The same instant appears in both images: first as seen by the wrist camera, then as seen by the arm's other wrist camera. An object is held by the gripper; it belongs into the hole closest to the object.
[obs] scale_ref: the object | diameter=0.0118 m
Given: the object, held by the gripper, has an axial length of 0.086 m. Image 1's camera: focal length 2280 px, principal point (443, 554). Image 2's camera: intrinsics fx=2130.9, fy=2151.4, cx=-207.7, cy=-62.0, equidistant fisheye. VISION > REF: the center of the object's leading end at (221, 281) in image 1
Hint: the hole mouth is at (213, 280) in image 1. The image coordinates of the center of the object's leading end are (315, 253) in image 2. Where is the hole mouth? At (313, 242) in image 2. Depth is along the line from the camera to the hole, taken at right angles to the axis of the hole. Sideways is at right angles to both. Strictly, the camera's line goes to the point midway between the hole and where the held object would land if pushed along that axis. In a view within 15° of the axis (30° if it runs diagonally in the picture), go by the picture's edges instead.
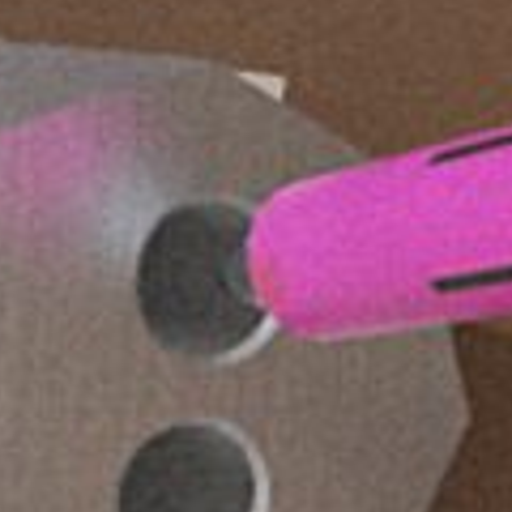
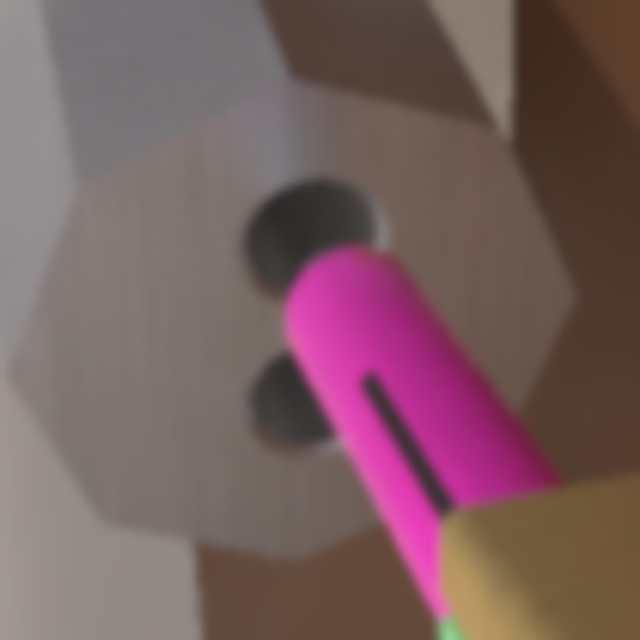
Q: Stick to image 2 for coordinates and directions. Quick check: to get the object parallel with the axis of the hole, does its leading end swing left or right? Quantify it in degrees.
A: right, 5°
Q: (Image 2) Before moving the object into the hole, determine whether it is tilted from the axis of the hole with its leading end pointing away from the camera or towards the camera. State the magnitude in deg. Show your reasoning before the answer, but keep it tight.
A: If it were straight, the object would be seen about 35° from end-on
It's seen about 24° from end-on
Its rear end leans 35 - 24 = 11° towards the camera, so its leading end points away from the camera
Answer: away, 11°
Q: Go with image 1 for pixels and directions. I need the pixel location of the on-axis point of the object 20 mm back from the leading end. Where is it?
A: (355, 253)
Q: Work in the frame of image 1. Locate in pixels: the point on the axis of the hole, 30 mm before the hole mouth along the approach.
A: (403, 331)
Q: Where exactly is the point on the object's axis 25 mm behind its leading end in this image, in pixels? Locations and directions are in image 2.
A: (383, 360)
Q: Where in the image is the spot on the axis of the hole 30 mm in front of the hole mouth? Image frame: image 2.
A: (385, 444)
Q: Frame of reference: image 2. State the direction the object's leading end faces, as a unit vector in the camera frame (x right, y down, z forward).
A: [0.01, -0.20, 0.98]
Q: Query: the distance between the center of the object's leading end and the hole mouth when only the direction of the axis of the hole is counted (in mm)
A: 1.9 mm
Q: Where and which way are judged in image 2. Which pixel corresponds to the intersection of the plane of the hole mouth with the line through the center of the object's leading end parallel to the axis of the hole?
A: (310, 241)
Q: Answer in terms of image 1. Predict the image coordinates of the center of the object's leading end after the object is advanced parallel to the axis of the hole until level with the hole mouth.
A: (211, 278)
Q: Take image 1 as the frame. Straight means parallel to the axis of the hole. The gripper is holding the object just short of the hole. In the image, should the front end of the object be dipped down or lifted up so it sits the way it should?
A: up
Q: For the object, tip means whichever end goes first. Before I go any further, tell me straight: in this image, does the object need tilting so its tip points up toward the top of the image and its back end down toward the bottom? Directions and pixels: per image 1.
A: Yes
